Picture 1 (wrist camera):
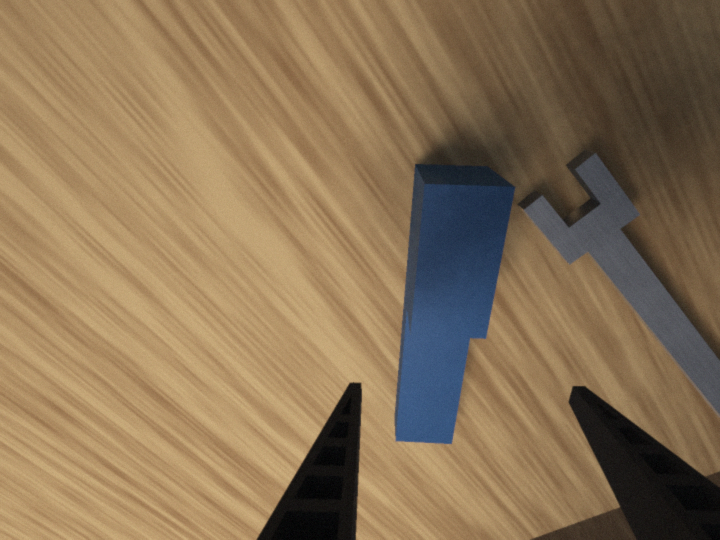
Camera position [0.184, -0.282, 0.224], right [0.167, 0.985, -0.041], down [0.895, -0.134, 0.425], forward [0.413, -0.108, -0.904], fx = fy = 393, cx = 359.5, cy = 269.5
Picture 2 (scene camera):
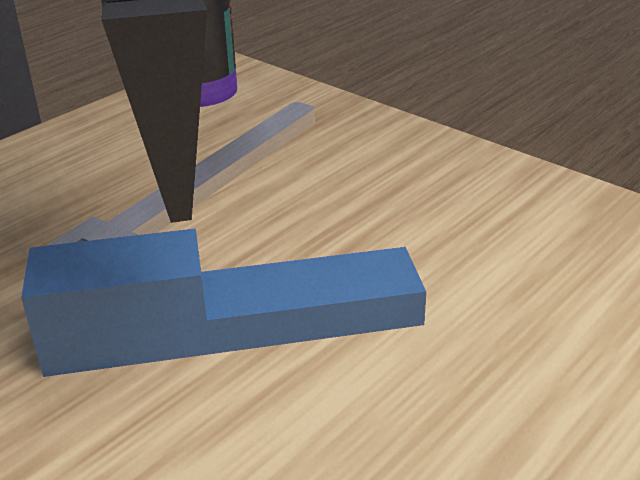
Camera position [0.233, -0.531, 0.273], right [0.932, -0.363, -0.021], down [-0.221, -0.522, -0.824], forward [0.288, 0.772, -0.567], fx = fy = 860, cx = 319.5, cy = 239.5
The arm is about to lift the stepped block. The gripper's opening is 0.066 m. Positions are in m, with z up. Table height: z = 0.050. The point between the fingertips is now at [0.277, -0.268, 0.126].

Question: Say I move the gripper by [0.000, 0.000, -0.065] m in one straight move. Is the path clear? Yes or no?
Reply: Yes

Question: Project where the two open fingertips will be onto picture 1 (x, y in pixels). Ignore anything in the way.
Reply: [366, 293] and [508, 294]

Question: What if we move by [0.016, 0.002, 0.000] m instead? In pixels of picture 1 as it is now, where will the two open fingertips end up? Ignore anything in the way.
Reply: [374, 425] and [573, 429]

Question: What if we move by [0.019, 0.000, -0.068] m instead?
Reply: [373, 323] and [507, 325]

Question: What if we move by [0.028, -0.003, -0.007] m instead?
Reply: [366, 435] and [548, 439]

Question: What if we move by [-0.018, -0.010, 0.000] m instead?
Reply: [321, 349] and [540, 352]

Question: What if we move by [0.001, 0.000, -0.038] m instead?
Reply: [365, 326] and [528, 328]

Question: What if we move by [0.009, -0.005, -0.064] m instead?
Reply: [359, 311] and [498, 312]
